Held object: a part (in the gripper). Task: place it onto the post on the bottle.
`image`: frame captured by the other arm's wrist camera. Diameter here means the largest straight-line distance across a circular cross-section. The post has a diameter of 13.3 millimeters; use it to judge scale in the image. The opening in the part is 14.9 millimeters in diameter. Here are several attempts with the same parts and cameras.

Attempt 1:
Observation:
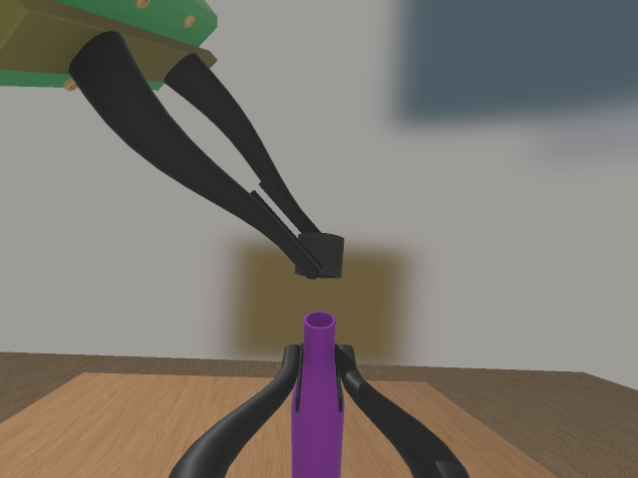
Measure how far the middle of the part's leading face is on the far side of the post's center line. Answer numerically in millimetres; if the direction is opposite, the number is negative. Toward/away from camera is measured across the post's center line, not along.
2.4
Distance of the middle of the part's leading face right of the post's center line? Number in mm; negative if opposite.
-1.1
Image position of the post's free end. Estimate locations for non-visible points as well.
(319, 319)

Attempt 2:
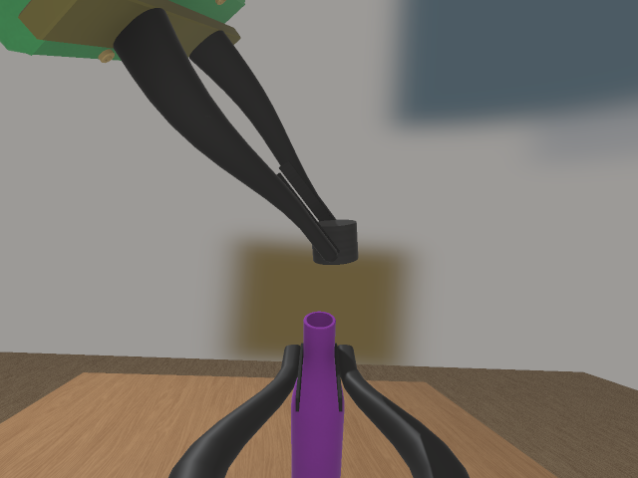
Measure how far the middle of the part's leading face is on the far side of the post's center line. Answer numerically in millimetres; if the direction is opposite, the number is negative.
11.8
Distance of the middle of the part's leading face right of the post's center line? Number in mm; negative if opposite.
5.9
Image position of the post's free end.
(319, 319)

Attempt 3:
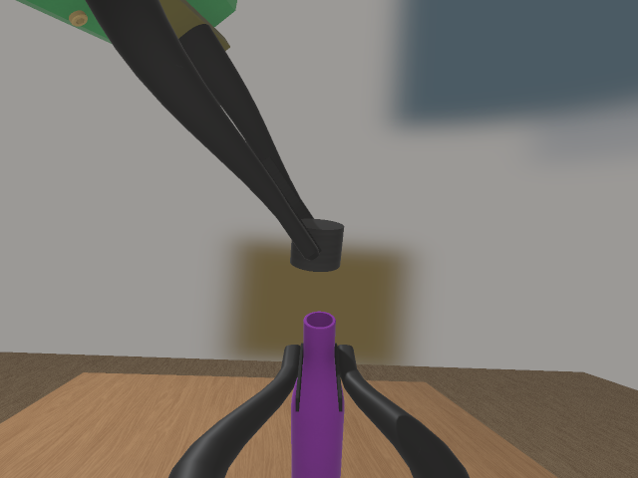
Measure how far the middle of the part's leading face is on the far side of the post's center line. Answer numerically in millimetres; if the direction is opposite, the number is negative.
-3.0
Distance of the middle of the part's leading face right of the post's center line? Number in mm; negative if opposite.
-2.3
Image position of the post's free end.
(319, 319)

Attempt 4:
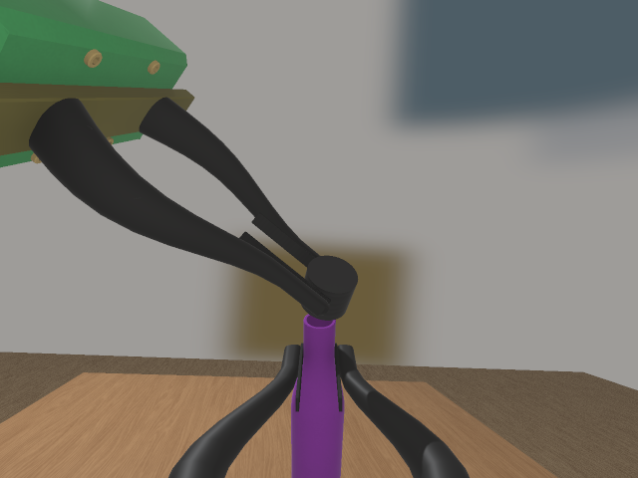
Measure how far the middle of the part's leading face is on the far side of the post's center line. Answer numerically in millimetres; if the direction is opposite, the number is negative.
-4.7
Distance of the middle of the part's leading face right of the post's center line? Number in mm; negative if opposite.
1.3
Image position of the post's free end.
(319, 319)

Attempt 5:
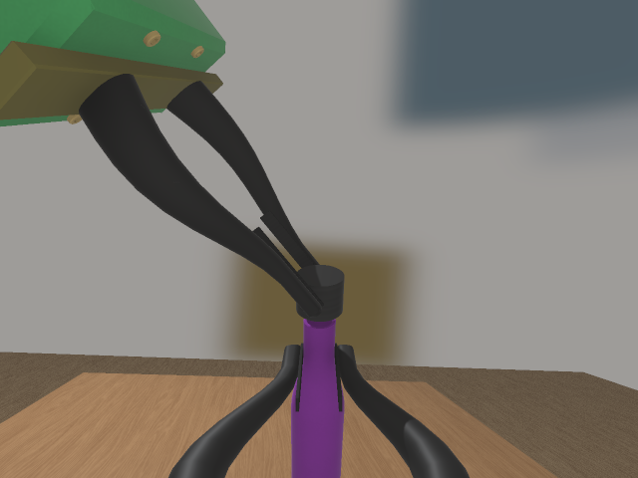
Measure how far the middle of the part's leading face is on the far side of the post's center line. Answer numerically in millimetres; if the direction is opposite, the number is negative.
0.0
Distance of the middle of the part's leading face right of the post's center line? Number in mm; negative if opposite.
-0.2
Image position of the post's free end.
(319, 319)
